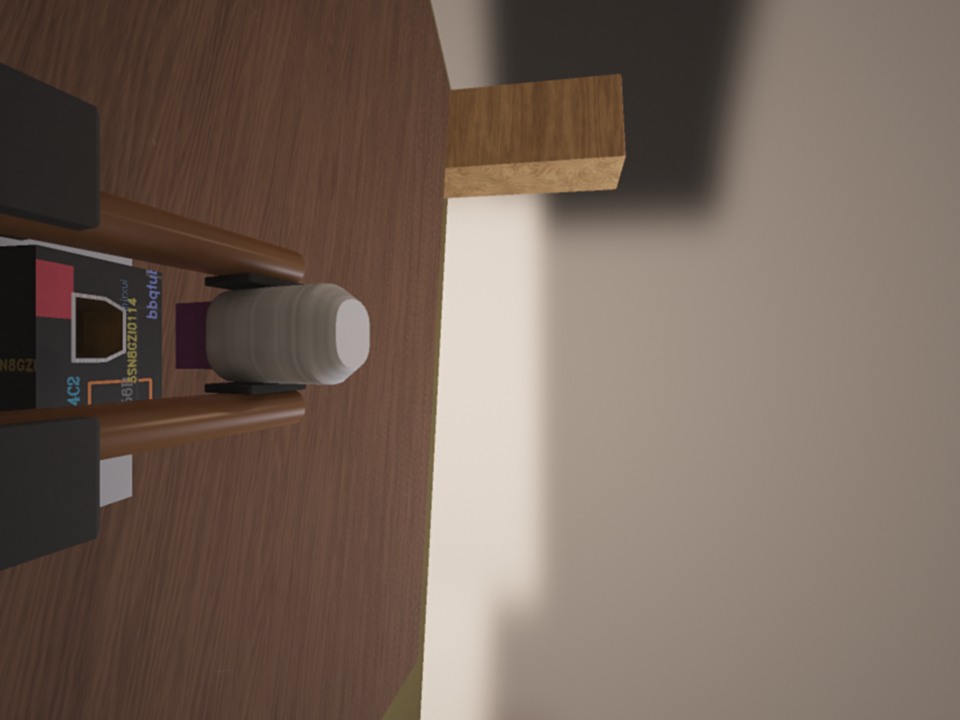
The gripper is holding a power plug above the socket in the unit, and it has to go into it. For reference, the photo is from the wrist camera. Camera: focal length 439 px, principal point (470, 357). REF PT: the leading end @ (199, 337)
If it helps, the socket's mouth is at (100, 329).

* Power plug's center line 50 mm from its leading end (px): (350, 333)
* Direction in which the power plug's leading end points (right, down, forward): [-0.93, 0.00, 0.36]

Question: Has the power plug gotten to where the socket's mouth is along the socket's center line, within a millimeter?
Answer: No
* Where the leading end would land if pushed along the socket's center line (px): (90, 338)
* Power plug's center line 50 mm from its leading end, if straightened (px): (371, 335)

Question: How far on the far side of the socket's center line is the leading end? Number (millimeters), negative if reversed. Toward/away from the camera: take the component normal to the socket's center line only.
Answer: -3.1

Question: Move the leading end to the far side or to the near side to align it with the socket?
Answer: Far side

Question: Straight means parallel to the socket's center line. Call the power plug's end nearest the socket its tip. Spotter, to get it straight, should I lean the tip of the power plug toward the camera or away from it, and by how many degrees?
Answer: Toward the camera, 12.5°

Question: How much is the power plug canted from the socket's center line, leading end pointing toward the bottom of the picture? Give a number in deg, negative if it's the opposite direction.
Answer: 0.8

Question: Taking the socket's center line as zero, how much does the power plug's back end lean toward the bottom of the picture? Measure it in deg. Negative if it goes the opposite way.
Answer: -0.8
